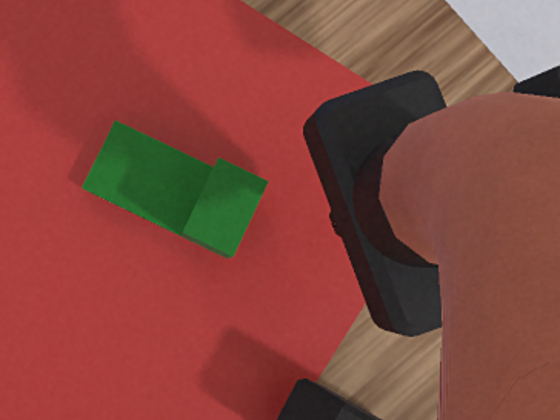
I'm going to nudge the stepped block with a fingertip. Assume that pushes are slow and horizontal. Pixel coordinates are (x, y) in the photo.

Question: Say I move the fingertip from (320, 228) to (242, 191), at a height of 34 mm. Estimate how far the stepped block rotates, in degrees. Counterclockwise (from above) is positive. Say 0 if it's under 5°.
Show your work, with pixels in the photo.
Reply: In the photo, it goes mostly left.
The center of mass is at (198, 200).
The push's line passes above the center of mass.
Pushing left, above the center of mass, turns it counterclockwise.
Answer: 15
